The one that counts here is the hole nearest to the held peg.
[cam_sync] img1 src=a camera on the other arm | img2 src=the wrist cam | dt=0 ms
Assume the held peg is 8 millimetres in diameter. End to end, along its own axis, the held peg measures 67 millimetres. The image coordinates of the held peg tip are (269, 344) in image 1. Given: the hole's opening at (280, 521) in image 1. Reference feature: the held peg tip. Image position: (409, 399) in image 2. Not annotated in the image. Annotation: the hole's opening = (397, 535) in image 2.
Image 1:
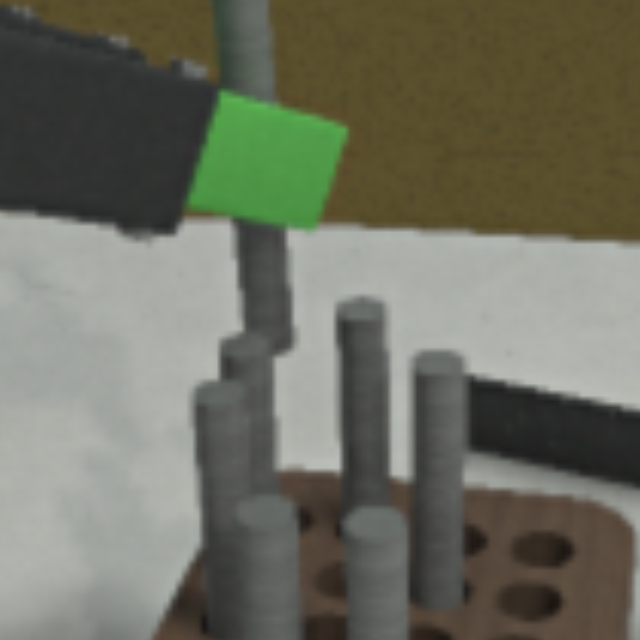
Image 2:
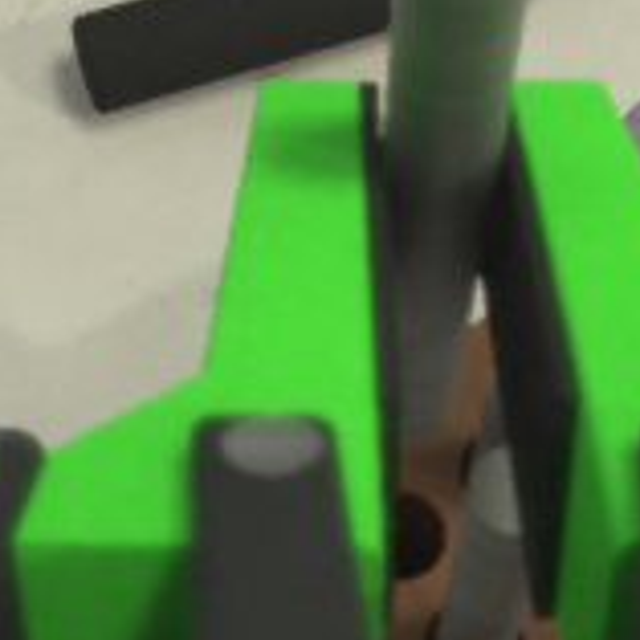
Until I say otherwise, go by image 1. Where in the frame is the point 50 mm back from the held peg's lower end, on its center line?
(243, 50)

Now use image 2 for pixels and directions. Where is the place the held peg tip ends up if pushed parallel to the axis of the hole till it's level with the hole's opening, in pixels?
(394, 536)

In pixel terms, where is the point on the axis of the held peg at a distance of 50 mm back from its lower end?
(451, 71)

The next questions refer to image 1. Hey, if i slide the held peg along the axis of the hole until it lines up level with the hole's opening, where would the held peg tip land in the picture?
(279, 521)

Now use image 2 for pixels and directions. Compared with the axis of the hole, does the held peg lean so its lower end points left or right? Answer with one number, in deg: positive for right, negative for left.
-1

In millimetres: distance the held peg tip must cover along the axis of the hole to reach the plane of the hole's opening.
33 mm

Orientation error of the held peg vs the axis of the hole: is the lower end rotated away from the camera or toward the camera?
away

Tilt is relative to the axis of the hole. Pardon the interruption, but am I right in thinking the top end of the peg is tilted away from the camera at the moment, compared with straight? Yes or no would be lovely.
No

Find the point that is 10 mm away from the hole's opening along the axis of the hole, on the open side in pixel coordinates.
(401, 499)
